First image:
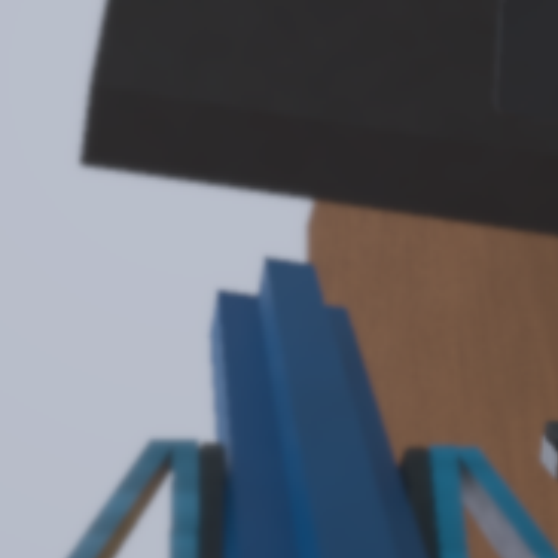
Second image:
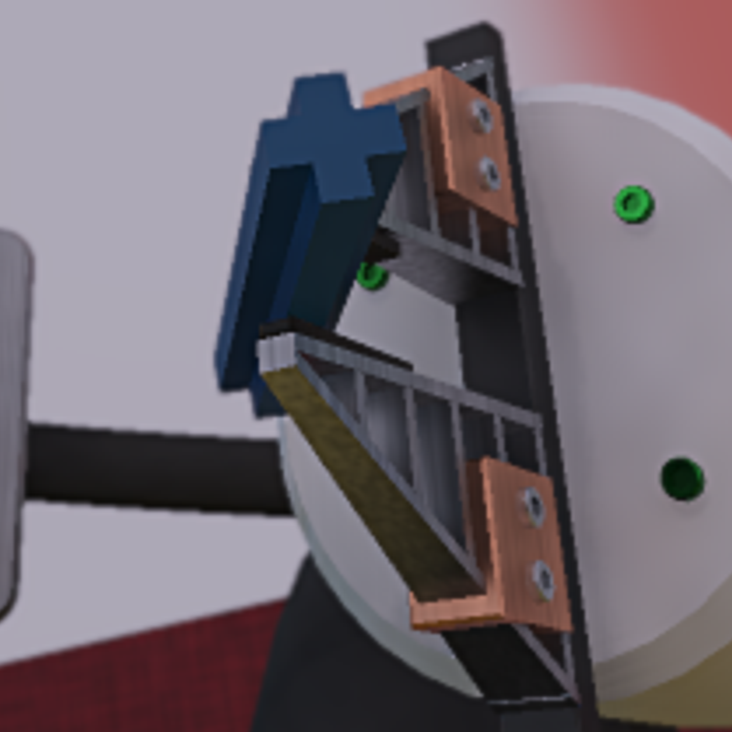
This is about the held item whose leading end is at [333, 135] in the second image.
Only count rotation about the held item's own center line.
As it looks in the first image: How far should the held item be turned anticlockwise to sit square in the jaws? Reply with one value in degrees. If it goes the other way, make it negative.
7
